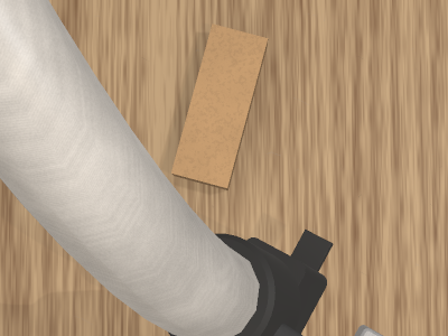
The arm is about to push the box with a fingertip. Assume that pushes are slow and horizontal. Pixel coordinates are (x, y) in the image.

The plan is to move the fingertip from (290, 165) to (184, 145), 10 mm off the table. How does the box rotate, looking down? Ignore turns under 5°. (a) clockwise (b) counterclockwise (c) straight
a
